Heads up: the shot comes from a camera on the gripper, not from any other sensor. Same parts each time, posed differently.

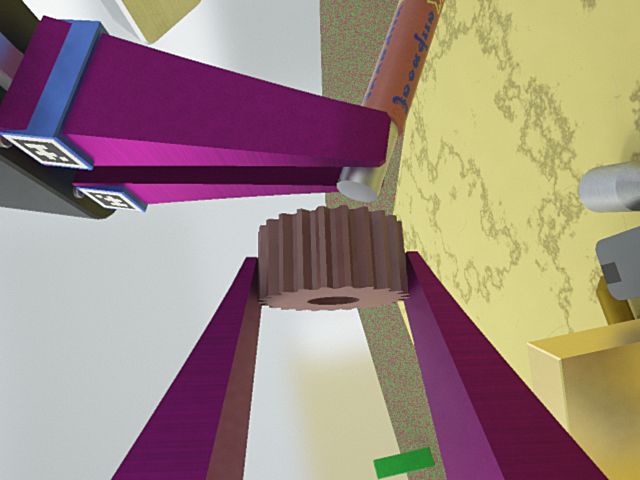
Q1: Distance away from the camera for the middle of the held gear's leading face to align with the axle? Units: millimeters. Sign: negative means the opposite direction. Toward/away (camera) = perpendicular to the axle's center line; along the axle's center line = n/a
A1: -3.9
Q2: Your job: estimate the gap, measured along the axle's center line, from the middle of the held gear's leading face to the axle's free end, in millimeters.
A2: 12.8

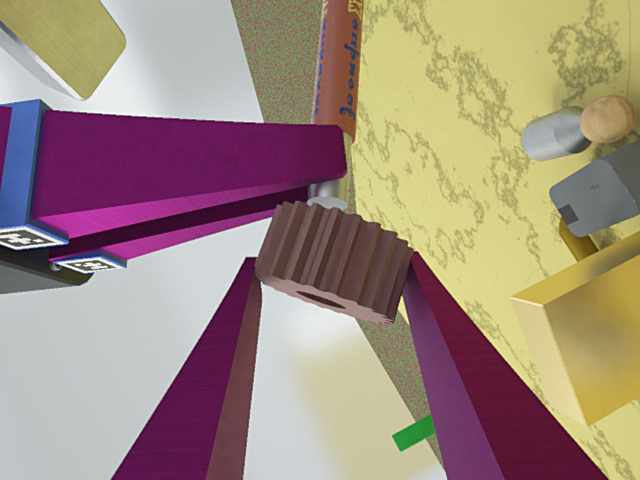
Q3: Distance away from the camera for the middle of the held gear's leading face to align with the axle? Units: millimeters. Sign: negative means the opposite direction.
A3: 4.2
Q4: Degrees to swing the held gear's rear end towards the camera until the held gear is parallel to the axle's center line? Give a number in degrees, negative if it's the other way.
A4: 1
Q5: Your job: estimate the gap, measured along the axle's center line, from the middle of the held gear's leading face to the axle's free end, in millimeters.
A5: 10.2

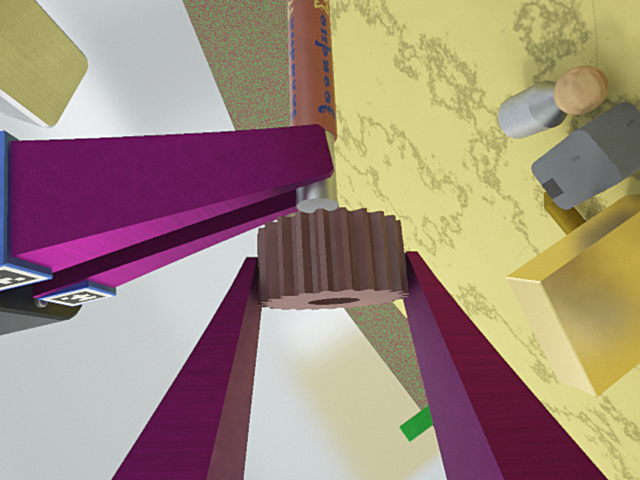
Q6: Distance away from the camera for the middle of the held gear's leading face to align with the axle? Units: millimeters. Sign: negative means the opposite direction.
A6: 1.1
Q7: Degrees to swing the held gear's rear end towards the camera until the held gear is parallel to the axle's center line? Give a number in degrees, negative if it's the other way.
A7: 1
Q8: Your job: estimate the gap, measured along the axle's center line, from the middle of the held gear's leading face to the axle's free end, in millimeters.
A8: 8.4

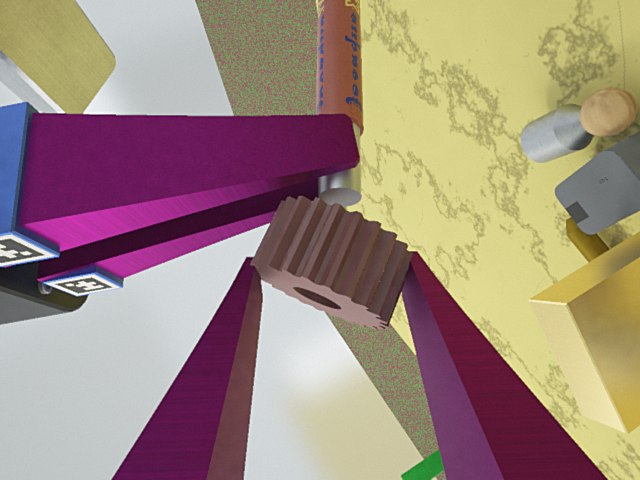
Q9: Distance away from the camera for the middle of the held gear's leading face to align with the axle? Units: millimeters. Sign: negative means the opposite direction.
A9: -6.0
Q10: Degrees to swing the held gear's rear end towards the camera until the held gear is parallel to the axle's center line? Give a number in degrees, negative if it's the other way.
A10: 2
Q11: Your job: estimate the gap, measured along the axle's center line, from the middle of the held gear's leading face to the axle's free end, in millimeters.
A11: 8.9

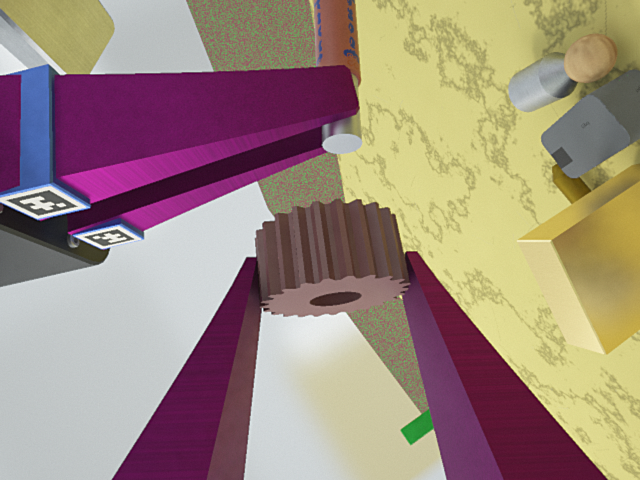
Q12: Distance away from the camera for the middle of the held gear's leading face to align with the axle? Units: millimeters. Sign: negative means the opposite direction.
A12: -0.2
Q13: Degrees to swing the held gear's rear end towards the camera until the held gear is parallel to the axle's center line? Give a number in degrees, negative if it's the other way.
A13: -5
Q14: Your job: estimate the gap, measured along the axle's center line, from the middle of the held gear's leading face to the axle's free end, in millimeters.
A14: 28.2

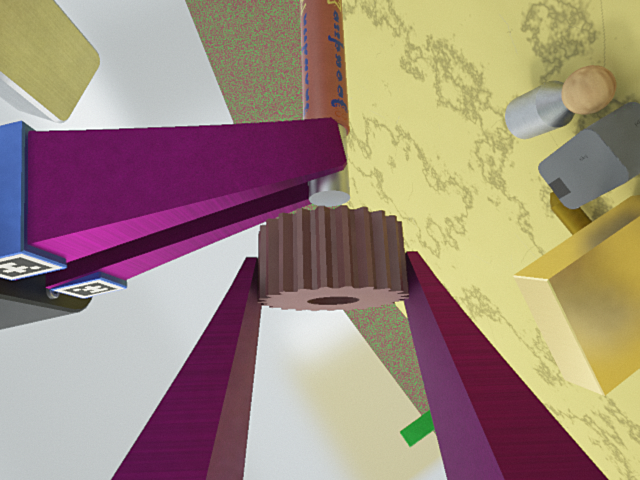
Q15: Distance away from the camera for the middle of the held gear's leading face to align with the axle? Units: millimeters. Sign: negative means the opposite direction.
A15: 0.8
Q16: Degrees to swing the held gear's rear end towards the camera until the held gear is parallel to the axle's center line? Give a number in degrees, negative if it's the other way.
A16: 0
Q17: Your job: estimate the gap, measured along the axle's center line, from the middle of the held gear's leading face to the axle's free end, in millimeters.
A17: 10.5
